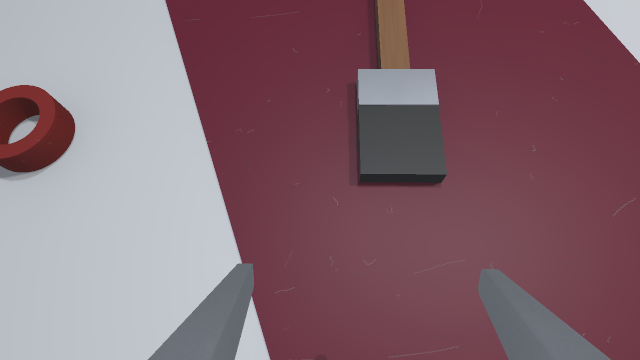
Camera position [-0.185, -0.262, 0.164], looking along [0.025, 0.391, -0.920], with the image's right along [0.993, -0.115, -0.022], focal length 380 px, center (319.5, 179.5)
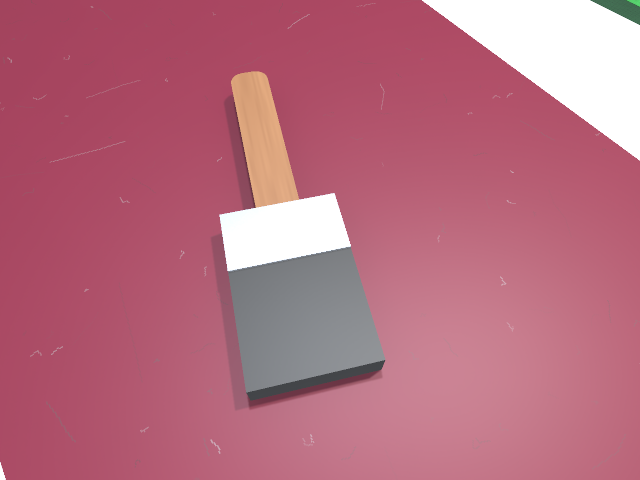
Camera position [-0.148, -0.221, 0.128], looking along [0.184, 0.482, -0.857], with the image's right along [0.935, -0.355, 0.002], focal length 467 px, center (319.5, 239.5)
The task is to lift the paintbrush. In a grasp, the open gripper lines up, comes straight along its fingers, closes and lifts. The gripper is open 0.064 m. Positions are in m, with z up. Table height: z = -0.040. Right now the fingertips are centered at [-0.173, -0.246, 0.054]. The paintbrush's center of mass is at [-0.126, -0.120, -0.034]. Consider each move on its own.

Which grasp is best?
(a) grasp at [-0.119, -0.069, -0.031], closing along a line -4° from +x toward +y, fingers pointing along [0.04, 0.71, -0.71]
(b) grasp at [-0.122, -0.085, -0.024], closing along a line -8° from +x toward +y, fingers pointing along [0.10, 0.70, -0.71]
(a)
